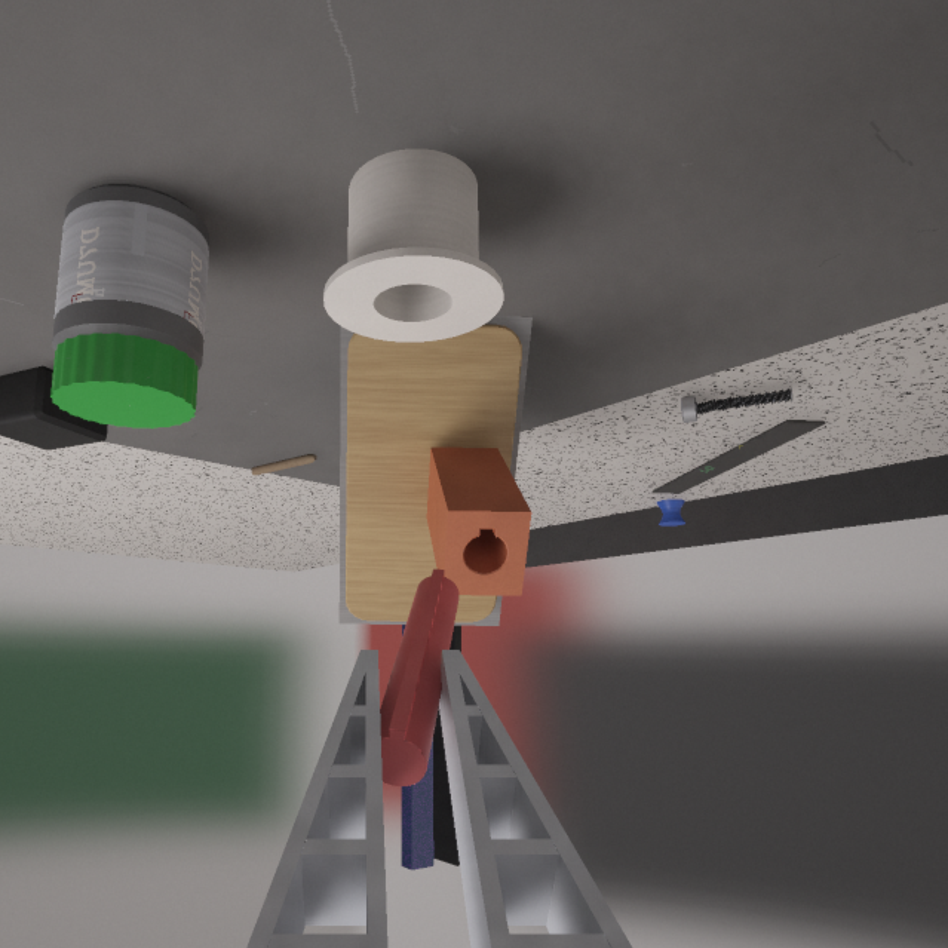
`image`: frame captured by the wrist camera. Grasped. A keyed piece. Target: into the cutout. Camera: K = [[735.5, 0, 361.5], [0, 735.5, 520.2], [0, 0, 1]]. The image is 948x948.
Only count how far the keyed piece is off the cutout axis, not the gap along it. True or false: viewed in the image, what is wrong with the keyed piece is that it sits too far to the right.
False
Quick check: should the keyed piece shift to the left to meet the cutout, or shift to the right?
It should shift to the right.
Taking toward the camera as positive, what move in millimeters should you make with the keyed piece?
-6.1 mm
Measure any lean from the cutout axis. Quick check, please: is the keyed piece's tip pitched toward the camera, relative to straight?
No
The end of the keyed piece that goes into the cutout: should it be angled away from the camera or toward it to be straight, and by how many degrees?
Toward the camera, 4°
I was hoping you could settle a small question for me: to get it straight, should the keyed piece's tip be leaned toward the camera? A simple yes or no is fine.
Yes
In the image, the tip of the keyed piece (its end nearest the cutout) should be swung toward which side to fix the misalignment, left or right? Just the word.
left
